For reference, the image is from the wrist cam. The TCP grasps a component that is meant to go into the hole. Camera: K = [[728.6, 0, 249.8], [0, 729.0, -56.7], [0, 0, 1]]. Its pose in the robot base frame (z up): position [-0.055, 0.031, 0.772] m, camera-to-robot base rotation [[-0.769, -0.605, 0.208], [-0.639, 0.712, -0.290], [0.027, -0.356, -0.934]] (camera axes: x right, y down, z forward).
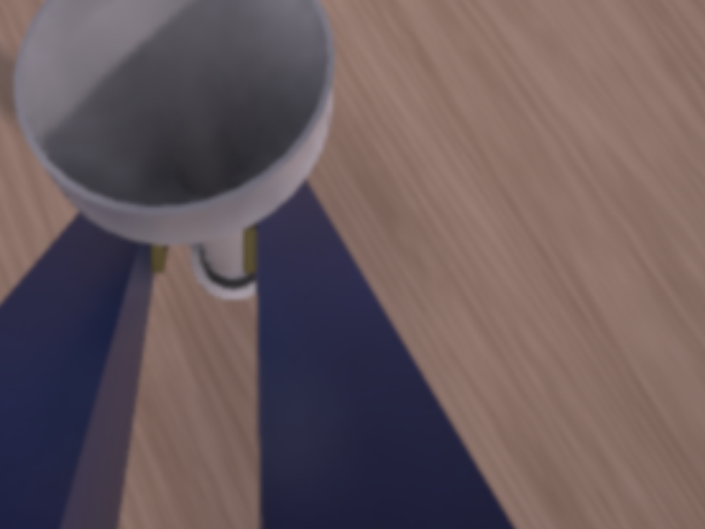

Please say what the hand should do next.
Tilt the component's rear end 5° right and 18° down in the image, pivoting on its tip. Then guide it straight in.

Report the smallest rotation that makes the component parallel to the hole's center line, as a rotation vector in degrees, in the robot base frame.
[-11, -16, 0]

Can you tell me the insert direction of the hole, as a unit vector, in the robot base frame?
[0.00, 0.00, -1.00]

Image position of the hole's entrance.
(233, 251)

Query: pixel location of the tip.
(229, 250)

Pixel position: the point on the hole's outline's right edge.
(268, 251)

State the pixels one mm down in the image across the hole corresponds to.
5.3

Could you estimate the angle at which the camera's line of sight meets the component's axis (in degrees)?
17°

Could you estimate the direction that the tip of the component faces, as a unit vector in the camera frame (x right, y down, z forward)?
[0.06, 0.63, 0.77]

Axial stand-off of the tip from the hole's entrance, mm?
Hard to tell from nearly end-on: roughly 0 to 15 mm. A side view would settle it.

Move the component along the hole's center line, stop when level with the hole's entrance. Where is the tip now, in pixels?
(229, 250)

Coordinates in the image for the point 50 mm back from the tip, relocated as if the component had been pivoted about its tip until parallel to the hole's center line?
(229, 264)
